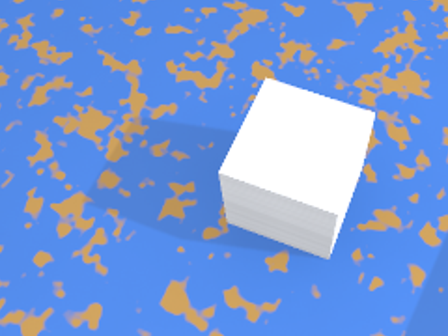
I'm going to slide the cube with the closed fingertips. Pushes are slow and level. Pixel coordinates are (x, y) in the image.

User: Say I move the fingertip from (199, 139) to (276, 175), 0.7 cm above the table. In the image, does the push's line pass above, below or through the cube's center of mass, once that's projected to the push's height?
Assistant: Through it

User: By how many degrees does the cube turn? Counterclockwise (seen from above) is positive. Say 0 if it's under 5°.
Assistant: 0
